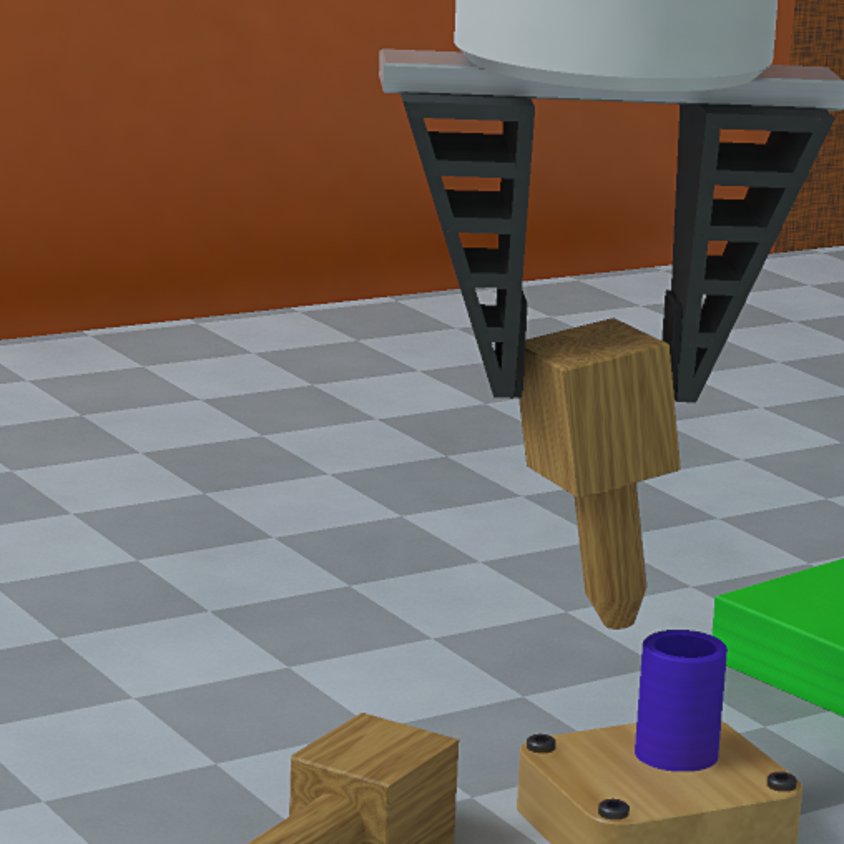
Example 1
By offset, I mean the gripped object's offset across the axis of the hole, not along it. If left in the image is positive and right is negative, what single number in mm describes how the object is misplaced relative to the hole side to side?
+15 mm

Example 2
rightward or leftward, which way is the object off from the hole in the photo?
leftward

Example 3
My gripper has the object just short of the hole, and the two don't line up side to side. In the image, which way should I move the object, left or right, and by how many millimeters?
Right, 15 mm

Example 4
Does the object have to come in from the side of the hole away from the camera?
No

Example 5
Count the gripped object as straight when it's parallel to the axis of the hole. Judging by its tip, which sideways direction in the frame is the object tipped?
Right

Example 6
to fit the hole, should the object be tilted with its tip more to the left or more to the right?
left

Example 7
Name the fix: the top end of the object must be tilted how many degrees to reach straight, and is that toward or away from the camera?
3 degrees away from the camera
